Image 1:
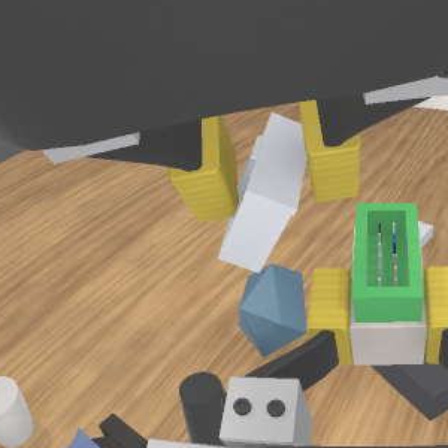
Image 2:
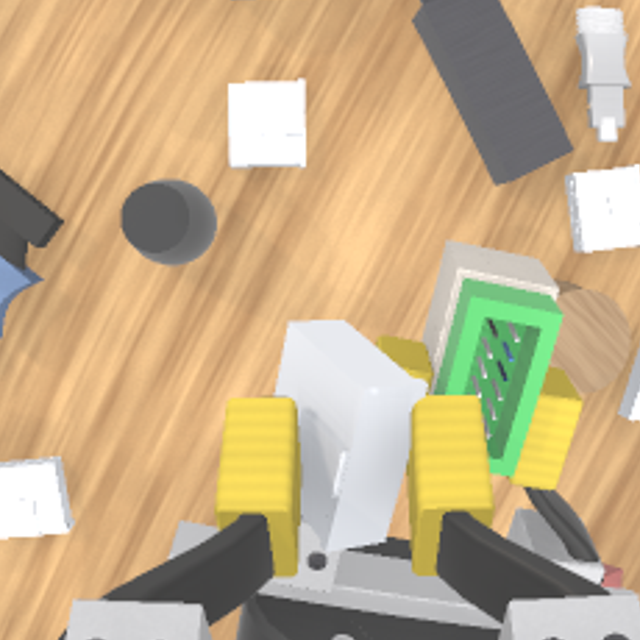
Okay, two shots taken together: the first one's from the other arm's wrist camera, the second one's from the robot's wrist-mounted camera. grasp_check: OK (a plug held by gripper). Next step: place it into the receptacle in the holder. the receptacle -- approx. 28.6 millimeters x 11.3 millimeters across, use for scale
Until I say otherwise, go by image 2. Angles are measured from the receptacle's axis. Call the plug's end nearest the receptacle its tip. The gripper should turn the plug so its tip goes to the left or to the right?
So the tip goes to the right.

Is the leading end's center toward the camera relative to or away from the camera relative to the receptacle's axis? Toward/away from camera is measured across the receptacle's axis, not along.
Toward

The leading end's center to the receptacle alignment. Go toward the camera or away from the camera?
Away

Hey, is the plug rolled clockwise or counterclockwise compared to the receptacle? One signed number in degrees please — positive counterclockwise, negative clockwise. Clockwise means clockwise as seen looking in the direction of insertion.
0.0

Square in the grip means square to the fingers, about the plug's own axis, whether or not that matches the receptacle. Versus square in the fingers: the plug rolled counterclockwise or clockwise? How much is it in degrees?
Clockwise, 14.3°

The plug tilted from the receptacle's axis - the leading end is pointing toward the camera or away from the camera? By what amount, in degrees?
Toward, 11.9°

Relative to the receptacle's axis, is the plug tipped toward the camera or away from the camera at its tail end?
Away

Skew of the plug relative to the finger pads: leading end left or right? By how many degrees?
Left, 29.1°

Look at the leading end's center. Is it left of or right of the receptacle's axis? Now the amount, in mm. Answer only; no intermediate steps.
Left, 35.1 mm

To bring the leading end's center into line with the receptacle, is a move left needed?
No
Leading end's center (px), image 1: (248, 225)
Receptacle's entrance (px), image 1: (387, 245)
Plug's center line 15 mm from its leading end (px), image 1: (267, 187)
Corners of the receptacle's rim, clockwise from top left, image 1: (367, 210), (405, 210), (409, 286), (365, 287)
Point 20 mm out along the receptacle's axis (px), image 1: (386, 190)
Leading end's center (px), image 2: (301, 392)
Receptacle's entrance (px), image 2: (493, 391)
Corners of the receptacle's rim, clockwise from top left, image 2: (484, 316), (541, 328), (501, 459), (447, 450)
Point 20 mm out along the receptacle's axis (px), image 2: (510, 440)
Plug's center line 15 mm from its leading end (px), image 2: (342, 436)
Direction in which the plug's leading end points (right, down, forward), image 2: [-0.48, -0.42, 0.77]
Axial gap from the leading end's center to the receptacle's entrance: 11.1 mm
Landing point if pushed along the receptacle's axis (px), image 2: (303, 367)
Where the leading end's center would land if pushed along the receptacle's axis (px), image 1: (257, 253)
